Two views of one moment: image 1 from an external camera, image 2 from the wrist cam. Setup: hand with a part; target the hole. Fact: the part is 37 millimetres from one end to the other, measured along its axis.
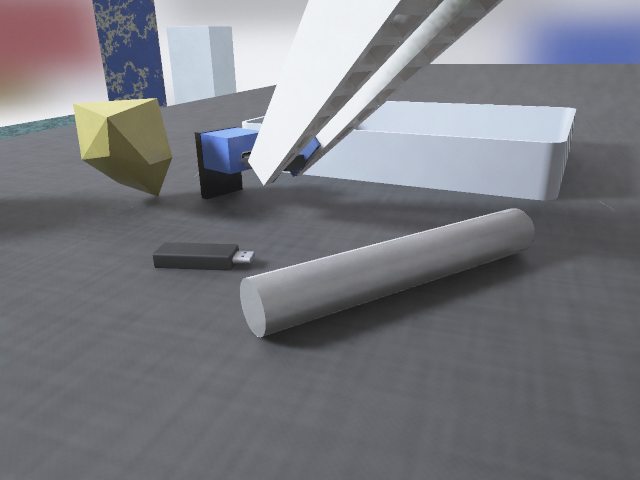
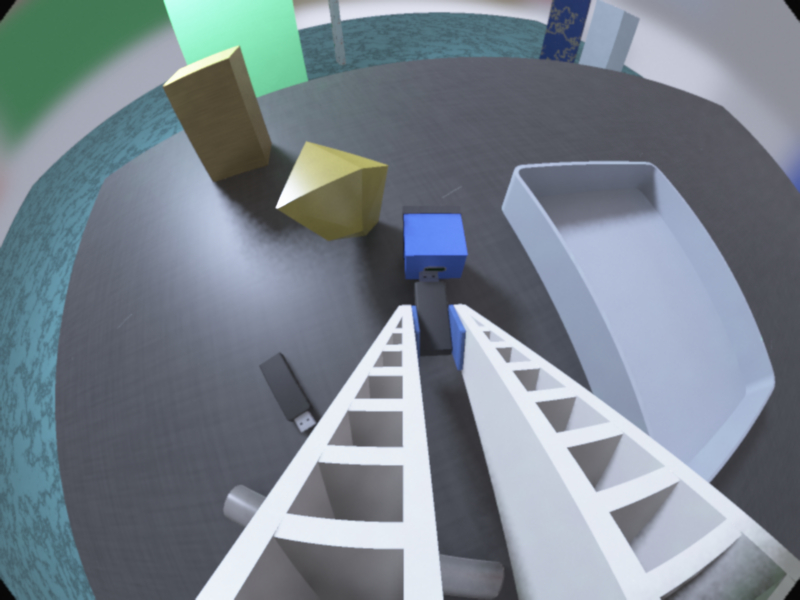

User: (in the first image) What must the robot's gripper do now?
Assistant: Tilt the part's rear end 5° toward the bottom of the picture, pivoting on its tip. Move the part 3 mm toward the top of the picture and 2 mm further from the camera. Then guide it straight in.

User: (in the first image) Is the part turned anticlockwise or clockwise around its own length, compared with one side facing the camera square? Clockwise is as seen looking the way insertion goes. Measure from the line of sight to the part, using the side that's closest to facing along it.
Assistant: Anticlockwise
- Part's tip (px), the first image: (244, 159)
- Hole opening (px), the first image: (248, 155)
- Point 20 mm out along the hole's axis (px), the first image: (274, 160)
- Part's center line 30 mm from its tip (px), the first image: (284, 162)
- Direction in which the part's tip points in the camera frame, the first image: [-0.75, -0.14, 0.65]
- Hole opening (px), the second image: (434, 269)
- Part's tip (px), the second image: (428, 272)
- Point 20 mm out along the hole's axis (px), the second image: (438, 311)
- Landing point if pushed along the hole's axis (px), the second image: (428, 271)
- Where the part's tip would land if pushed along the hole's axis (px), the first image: (244, 159)

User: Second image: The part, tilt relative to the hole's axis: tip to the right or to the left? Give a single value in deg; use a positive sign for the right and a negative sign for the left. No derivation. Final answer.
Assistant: -1
